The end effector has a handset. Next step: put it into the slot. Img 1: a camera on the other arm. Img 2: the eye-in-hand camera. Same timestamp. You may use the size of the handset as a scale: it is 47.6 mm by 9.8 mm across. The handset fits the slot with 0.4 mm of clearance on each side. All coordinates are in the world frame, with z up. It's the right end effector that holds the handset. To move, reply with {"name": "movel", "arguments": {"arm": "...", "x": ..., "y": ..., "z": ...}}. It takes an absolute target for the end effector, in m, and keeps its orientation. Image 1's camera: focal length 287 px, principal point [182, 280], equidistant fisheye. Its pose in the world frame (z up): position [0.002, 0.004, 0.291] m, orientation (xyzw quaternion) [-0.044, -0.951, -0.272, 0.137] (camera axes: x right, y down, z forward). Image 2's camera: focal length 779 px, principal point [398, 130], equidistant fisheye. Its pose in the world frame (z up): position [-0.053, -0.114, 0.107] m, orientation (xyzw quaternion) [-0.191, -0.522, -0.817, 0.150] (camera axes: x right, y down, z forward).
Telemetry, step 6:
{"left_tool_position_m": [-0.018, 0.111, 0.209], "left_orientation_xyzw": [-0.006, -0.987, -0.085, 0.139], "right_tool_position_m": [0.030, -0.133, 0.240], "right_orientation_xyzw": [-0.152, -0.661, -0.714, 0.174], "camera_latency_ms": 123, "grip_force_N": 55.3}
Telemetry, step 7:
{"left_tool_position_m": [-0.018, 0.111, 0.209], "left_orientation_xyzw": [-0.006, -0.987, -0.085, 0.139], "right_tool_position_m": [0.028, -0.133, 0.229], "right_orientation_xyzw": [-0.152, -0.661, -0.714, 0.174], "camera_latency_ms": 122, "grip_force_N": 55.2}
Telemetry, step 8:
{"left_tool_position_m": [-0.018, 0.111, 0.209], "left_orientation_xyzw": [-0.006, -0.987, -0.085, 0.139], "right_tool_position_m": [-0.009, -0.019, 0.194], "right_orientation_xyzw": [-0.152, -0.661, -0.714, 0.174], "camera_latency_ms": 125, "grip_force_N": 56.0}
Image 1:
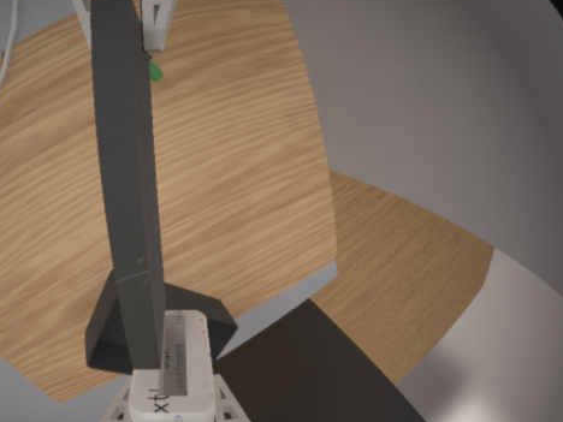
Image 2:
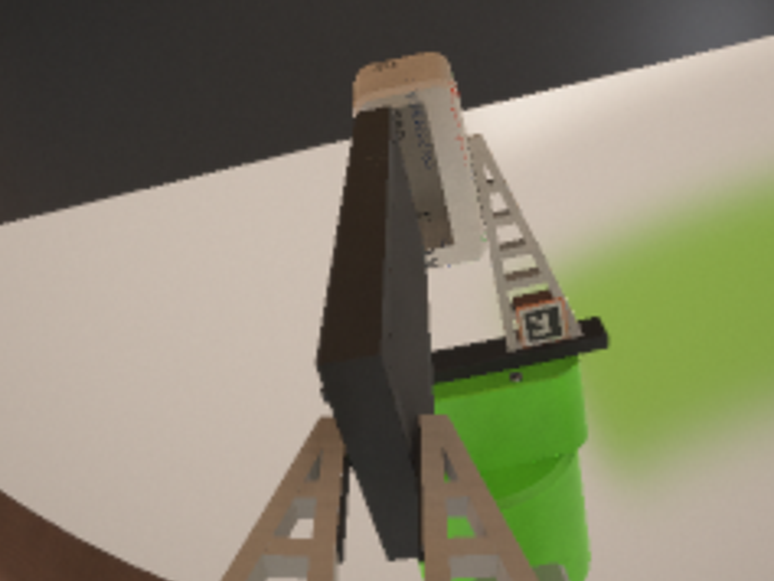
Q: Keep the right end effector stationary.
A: {"name": "movel", "arguments": {"arm": "right", "x": -0.009, "y": -0.019, "z": 0.194}}
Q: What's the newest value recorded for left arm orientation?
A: [-0.006, -0.987, -0.085, 0.139]
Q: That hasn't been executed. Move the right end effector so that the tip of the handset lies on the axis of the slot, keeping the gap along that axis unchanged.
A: {"name": "movel", "arguments": {"arm": "right", "x": -0.016, "y": -0.019, "z": 0.200}}
